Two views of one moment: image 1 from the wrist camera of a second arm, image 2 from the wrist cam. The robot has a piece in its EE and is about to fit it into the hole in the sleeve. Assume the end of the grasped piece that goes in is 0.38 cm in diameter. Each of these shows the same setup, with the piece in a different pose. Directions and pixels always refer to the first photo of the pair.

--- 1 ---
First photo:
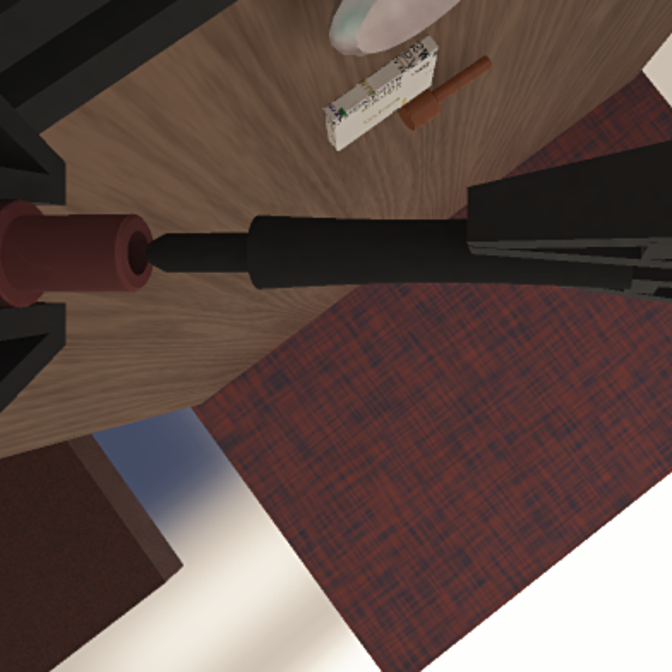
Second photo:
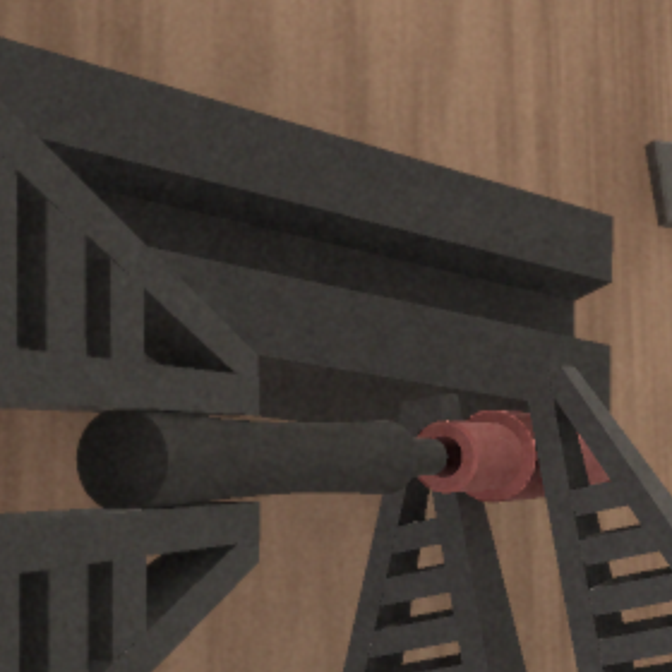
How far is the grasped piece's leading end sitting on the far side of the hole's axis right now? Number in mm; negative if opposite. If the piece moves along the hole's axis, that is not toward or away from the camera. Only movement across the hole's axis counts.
0.0

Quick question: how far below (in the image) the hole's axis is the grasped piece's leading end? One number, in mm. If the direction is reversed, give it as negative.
0.0
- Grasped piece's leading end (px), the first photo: [150, 252]

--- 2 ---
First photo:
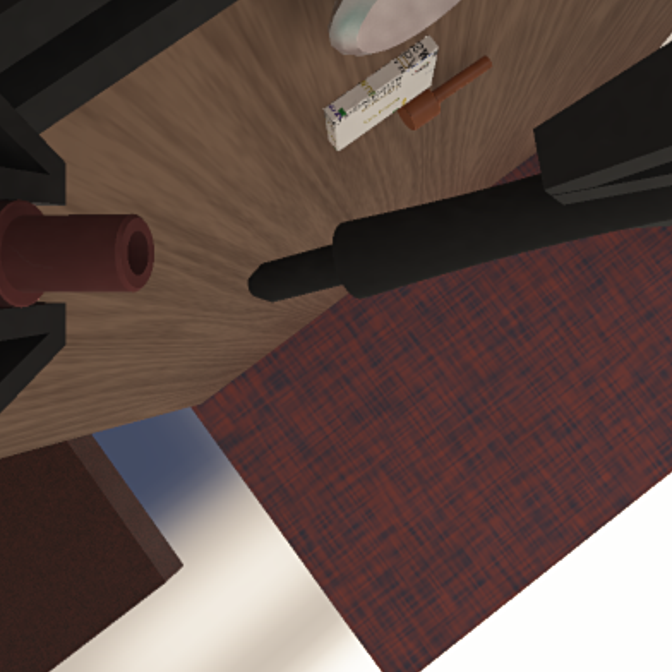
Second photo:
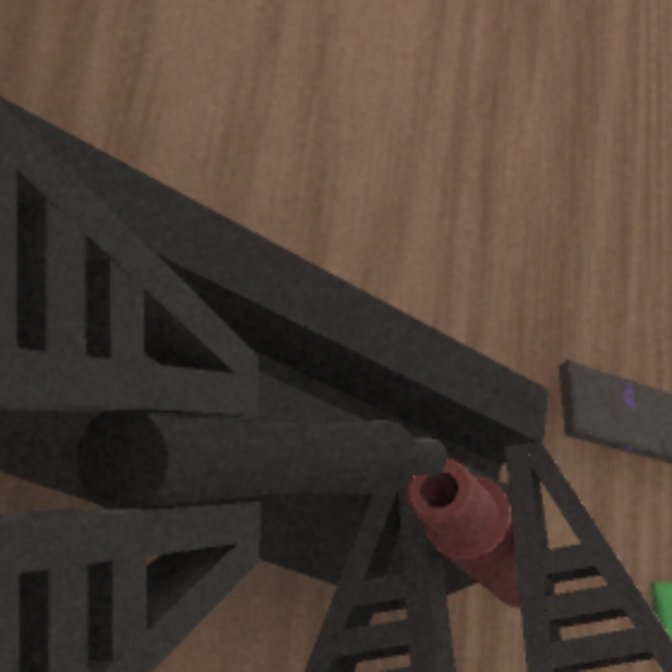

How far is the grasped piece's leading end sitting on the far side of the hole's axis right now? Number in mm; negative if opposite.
-0.4

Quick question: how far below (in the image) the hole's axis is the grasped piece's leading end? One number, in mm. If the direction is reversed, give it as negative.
3.2
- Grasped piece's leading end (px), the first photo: [254, 286]

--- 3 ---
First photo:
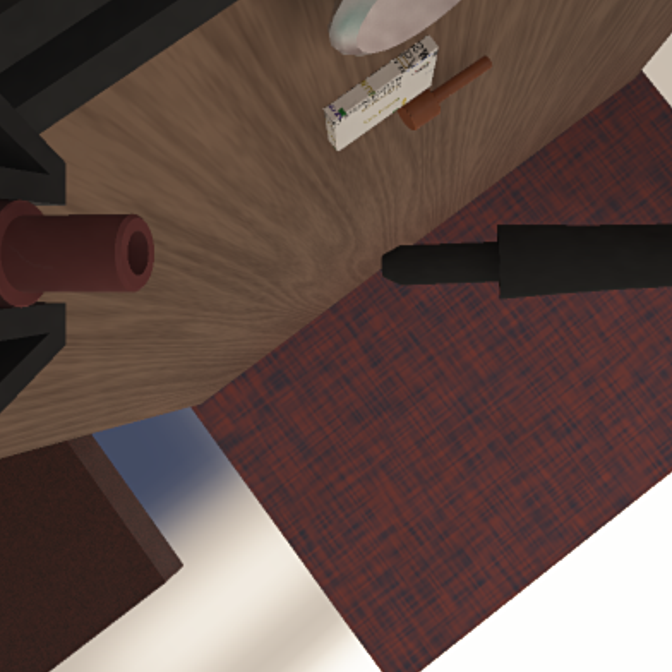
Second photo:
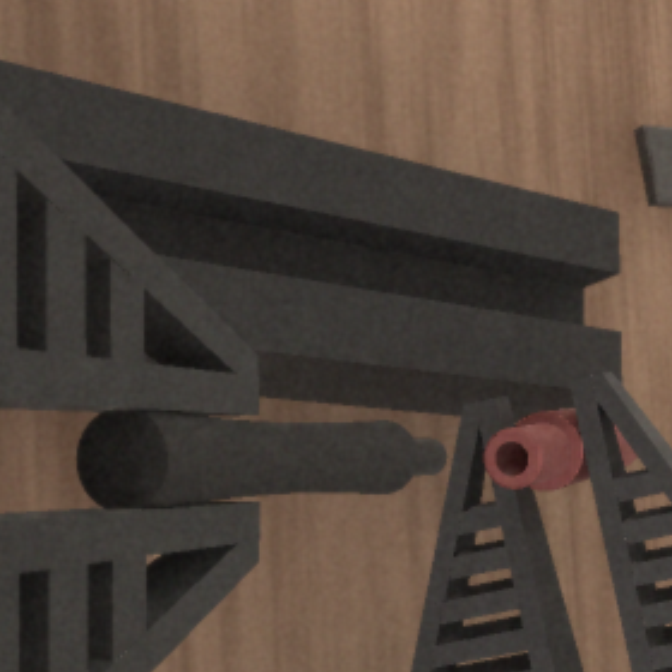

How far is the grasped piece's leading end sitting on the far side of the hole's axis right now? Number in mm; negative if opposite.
1.8

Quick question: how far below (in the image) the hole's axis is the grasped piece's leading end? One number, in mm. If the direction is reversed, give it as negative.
1.4
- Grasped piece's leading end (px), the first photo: [382, 266]

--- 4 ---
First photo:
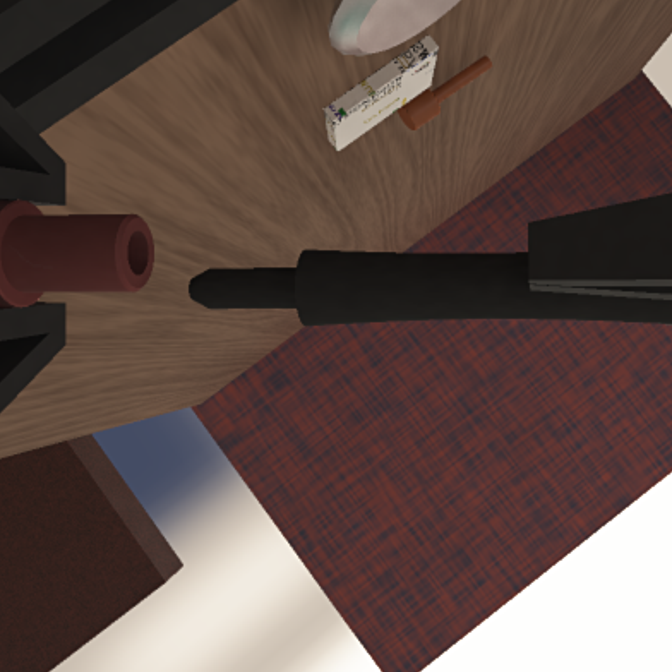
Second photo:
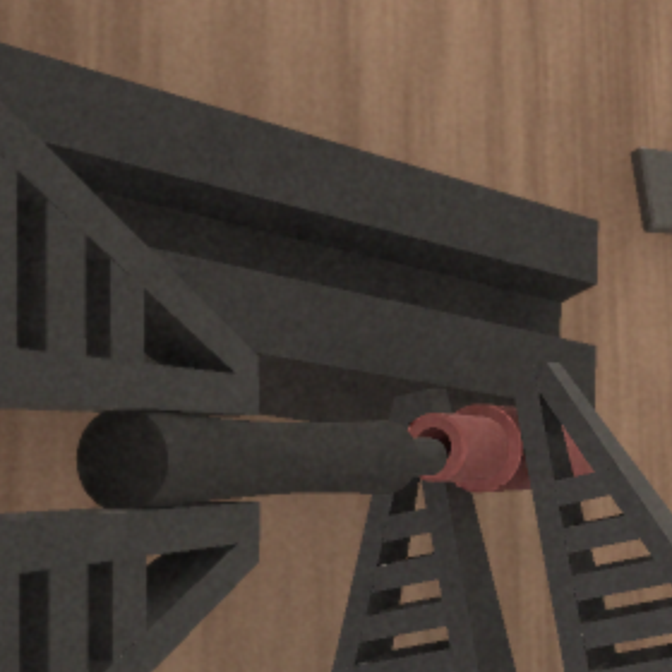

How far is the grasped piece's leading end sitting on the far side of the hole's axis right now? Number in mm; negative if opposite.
-1.7

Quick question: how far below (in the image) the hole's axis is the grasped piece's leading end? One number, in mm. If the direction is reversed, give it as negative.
3.4
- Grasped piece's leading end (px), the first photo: [193, 288]

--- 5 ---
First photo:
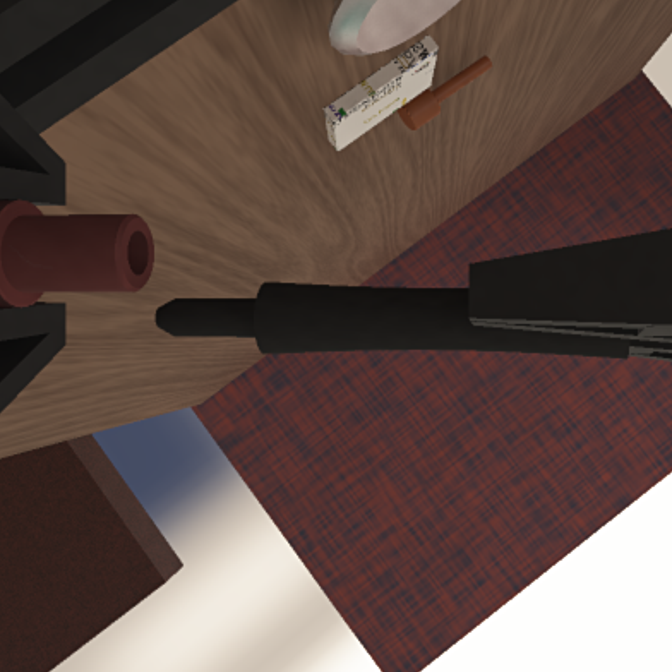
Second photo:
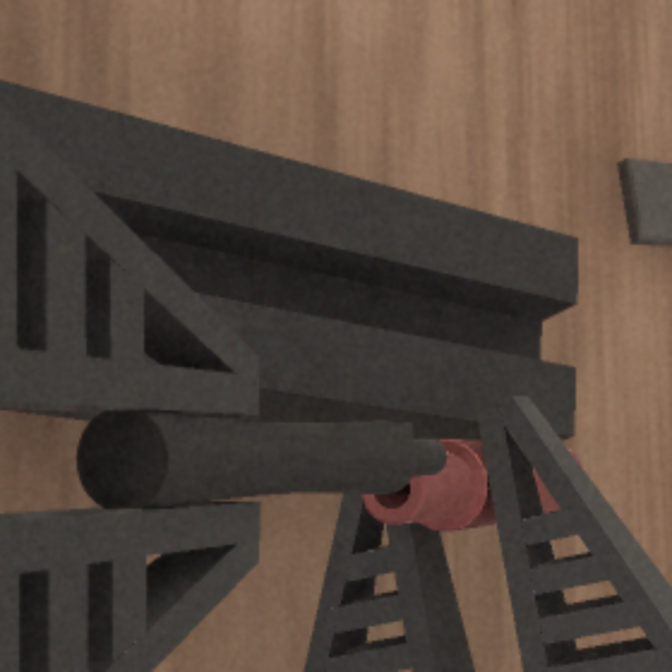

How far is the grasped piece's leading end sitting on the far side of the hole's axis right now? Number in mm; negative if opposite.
2.3

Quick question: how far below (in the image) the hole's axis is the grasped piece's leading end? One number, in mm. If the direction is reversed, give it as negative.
6.3
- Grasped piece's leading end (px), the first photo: [160, 317]

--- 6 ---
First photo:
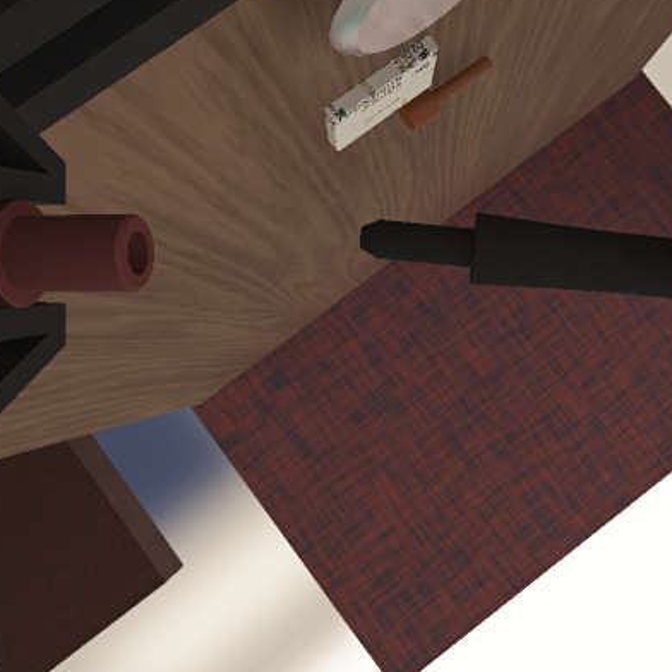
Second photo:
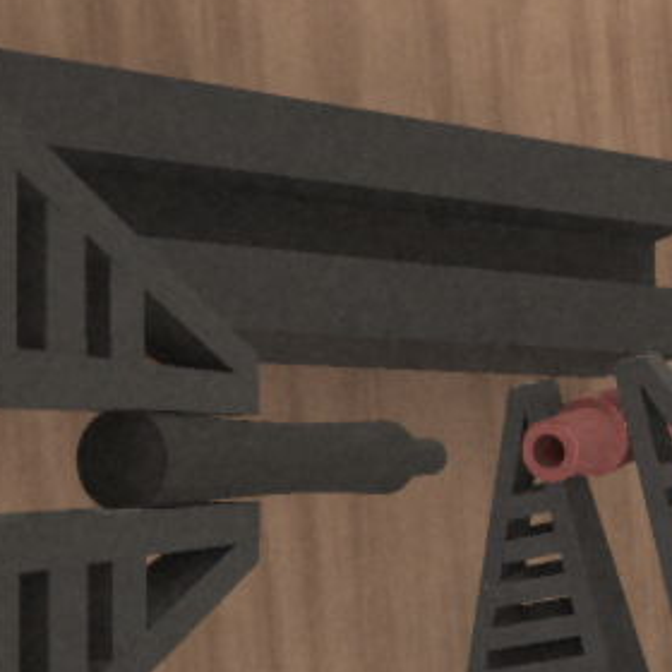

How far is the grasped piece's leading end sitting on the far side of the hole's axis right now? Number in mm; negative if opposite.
3.3

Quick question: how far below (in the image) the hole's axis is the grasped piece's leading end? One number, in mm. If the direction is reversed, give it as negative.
-1.4
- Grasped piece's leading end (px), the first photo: [361, 237]
